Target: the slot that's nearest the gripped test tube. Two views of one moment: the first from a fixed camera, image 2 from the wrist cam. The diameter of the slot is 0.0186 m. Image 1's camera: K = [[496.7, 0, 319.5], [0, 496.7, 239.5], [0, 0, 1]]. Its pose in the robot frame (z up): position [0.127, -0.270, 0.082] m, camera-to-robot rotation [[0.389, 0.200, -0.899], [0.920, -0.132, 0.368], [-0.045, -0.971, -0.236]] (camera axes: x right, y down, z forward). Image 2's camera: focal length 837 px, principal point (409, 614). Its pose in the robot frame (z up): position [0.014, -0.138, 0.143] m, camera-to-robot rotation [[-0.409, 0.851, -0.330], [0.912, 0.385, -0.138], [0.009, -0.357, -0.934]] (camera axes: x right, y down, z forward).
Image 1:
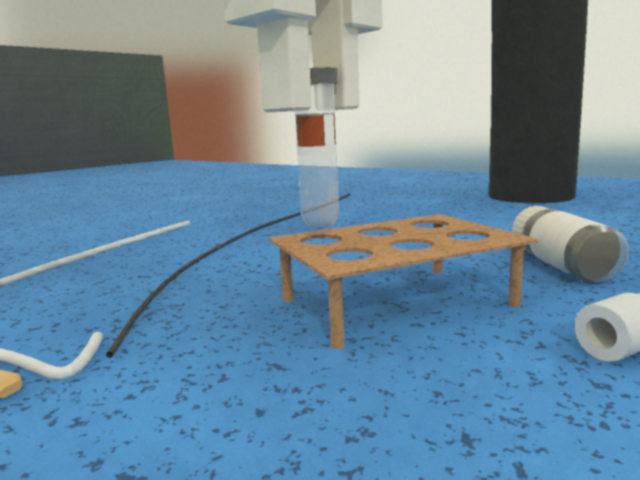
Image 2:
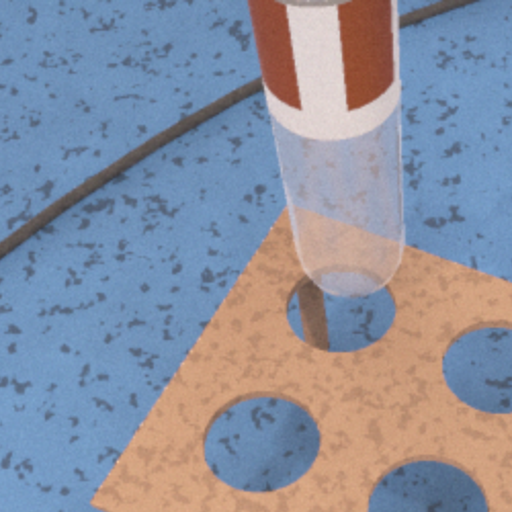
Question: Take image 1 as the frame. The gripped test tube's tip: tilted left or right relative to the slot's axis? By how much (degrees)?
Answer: 0°
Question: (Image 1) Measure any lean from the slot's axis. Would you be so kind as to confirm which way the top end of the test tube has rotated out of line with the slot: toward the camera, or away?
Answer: Toward
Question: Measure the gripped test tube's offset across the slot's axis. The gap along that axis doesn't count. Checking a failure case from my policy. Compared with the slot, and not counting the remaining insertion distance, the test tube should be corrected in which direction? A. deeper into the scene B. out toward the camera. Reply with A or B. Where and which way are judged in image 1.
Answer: B
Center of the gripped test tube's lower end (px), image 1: (320, 228)
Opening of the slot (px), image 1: (321, 239)
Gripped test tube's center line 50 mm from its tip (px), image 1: (314, 113)
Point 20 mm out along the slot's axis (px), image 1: (319, 194)
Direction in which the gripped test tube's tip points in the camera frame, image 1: [0.05, 0.96, 0.27]
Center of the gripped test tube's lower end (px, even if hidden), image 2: (354, 278)
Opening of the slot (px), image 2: (340, 307)
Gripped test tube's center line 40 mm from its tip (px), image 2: (327, 38)
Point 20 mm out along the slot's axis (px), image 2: (331, 211)
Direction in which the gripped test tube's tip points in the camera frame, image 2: [0.02, 0.34, 0.94]
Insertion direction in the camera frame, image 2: [-0.01, 0.36, 0.93]
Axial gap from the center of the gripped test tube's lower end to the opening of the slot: 4.3 mm
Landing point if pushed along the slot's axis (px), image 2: (355, 296)
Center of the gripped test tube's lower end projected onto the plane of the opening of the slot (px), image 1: (321, 237)
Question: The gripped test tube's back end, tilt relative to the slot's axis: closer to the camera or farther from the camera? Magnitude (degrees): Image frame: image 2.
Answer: Closer, 1°
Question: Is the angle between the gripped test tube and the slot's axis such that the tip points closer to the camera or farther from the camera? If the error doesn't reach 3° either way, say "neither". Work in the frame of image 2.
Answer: neither
